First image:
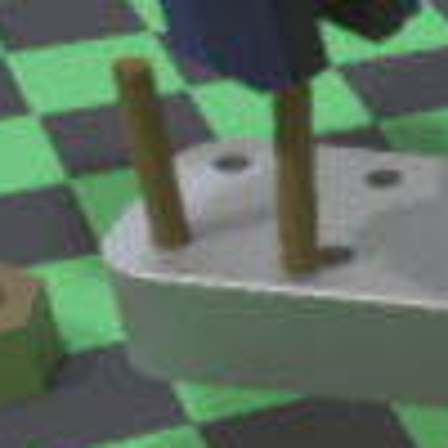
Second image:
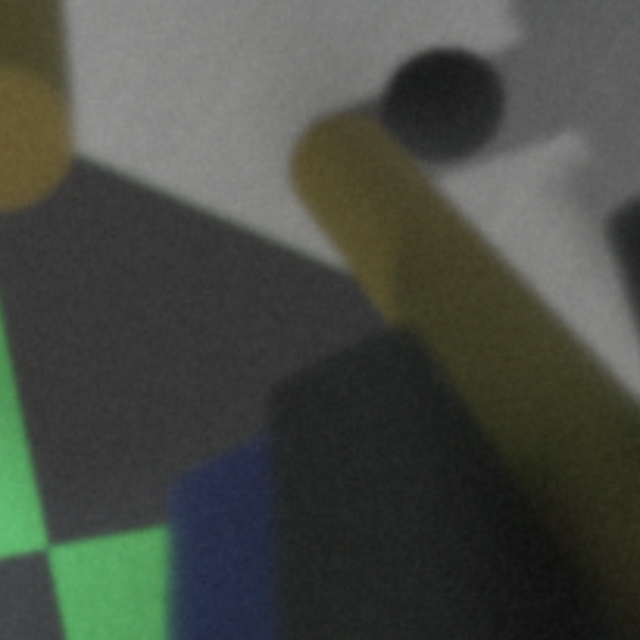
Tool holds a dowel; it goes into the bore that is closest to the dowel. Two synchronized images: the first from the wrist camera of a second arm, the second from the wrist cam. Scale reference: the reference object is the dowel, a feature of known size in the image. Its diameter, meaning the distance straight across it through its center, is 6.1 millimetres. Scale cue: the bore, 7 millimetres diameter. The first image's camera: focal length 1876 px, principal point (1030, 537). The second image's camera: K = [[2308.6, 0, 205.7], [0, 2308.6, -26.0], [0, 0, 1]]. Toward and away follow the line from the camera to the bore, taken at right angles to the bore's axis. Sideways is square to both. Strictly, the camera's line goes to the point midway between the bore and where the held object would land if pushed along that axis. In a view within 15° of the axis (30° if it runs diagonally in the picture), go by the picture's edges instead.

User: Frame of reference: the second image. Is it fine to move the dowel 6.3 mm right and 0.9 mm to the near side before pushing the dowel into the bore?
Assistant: Not yet. Swing the dowel's back end 9° left and 3° to the far side, pivoting on its tip. Then make that move, and push it straight in.
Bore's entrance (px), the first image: (332, 255)
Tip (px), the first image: (300, 266)
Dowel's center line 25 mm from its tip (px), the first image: (293, 120)
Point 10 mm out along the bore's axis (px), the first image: (323, 202)
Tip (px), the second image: (342, 166)
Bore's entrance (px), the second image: (443, 105)
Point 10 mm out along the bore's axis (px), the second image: (478, 181)
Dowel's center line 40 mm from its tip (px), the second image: (614, 488)
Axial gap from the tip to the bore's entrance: 0.6 mm
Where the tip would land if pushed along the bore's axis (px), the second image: (341, 162)
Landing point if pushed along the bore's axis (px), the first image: (300, 270)
